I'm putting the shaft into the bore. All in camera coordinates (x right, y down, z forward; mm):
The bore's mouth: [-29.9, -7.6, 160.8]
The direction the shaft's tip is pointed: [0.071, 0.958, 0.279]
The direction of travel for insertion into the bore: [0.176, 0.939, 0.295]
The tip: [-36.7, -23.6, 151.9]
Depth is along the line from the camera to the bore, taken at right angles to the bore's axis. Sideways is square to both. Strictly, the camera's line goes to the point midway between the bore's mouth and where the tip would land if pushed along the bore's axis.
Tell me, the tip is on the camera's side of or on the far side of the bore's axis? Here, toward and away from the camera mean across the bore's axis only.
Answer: Camera's side
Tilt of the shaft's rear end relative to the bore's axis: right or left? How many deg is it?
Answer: Right, 6°
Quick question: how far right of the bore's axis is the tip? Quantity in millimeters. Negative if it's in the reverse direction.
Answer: -4.4
